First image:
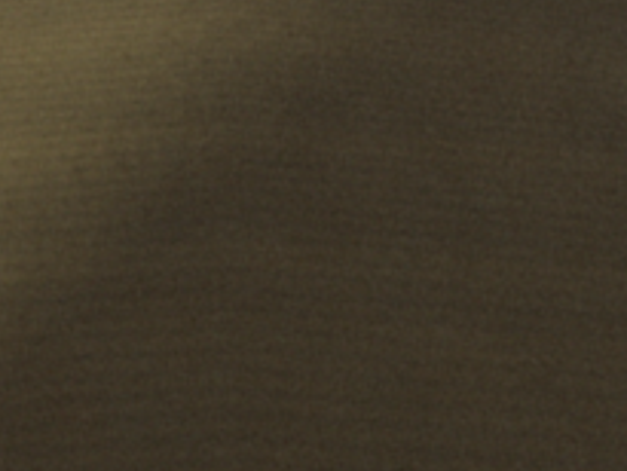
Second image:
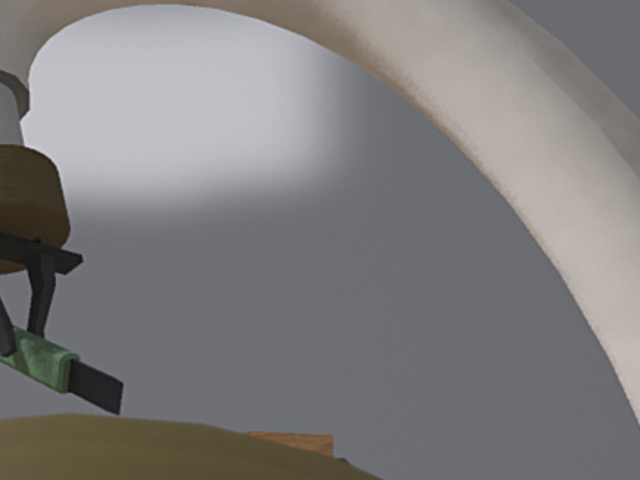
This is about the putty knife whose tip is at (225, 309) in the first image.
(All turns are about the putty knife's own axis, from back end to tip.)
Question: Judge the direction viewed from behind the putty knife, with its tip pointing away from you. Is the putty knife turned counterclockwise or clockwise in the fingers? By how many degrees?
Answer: Clockwise, 12°
